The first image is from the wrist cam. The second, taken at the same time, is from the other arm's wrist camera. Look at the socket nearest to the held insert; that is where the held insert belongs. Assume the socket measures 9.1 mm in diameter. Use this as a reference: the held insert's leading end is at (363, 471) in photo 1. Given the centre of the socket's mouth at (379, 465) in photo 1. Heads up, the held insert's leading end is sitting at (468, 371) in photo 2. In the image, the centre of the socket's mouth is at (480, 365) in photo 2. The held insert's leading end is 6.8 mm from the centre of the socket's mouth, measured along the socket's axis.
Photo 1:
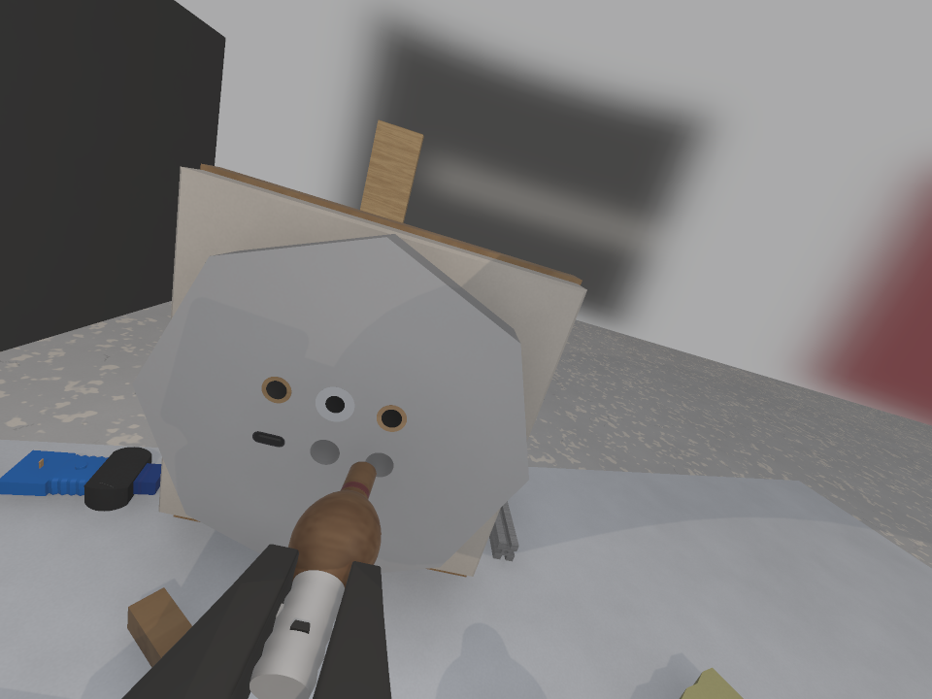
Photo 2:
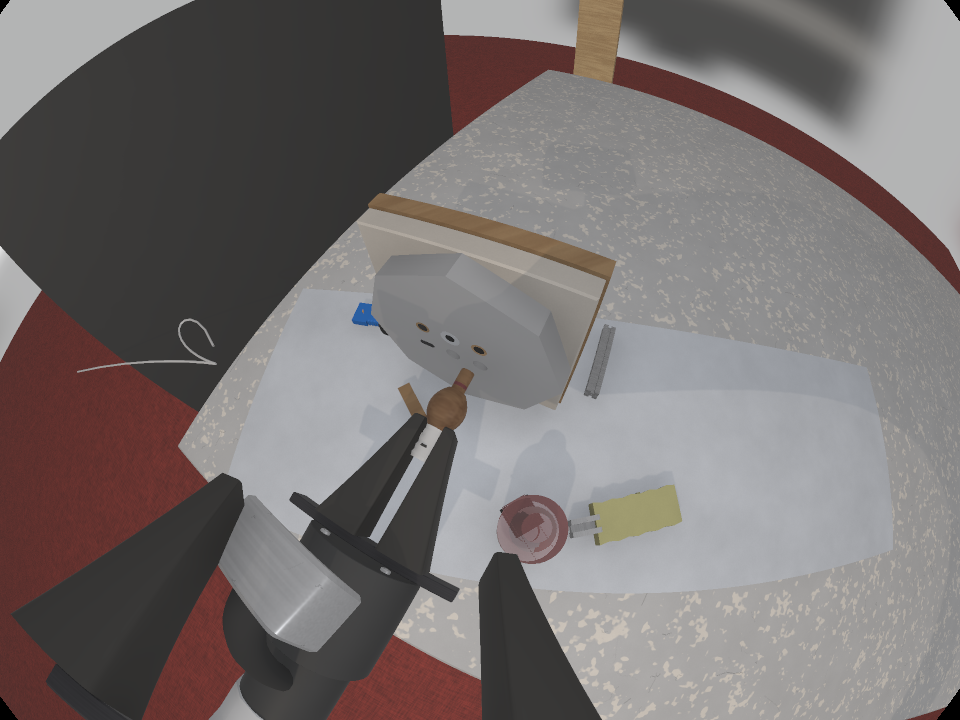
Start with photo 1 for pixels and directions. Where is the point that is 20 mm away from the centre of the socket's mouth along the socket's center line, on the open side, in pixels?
(365, 510)

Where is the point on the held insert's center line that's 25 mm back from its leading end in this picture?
(335, 544)

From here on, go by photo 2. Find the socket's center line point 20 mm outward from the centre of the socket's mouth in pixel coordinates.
(463, 395)

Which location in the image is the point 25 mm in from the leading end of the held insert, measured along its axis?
(446, 411)

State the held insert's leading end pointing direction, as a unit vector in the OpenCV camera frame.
[0.46, -0.83, 0.31]

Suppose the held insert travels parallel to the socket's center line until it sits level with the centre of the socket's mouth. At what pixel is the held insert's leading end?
(473, 361)

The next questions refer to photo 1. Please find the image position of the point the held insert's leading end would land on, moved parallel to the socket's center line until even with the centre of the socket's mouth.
(368, 458)

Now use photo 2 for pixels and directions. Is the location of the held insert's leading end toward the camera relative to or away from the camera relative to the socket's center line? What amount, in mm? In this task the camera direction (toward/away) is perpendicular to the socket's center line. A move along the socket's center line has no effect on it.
0.5 mm toward

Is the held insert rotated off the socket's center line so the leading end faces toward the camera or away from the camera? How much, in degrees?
7° toward

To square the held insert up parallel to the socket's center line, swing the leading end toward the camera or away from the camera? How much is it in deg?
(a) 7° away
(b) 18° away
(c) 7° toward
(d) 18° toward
a

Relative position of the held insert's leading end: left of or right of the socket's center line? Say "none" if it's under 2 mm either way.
left

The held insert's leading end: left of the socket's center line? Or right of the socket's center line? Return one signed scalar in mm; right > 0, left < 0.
-4.1
